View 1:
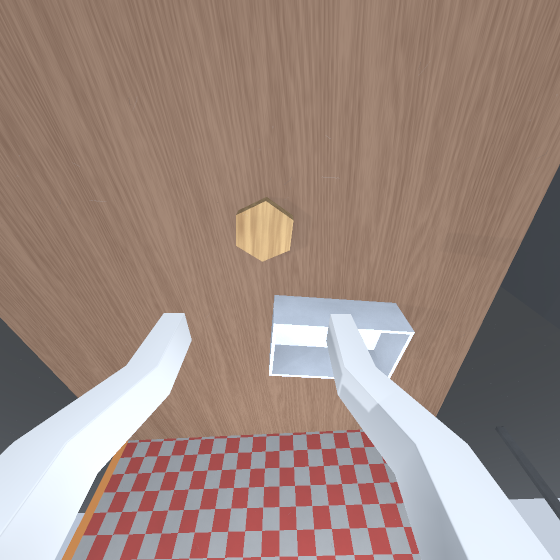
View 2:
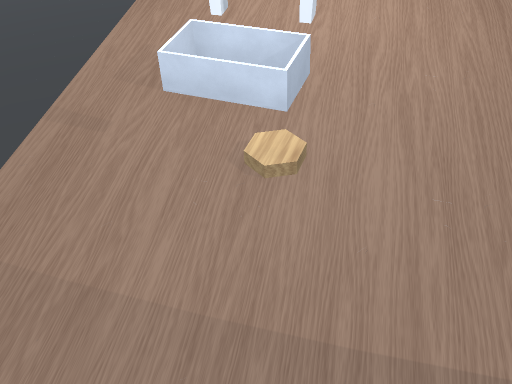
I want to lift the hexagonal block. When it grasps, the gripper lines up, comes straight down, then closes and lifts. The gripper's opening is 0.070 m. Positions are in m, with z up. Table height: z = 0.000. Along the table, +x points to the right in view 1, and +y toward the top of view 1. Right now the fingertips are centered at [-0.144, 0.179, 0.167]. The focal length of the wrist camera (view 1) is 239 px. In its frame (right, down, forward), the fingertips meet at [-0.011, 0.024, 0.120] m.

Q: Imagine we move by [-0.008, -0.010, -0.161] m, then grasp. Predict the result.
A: It's held firmly, and lifts cleanly.

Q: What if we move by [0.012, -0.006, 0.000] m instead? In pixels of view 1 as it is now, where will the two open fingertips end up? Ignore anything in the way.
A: [213, 335] and [350, 336]

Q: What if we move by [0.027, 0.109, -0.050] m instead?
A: [235, 58] and [398, 60]

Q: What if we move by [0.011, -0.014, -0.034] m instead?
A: [226, 306] and [333, 306]

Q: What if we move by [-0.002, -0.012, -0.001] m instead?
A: [189, 342] and [320, 342]
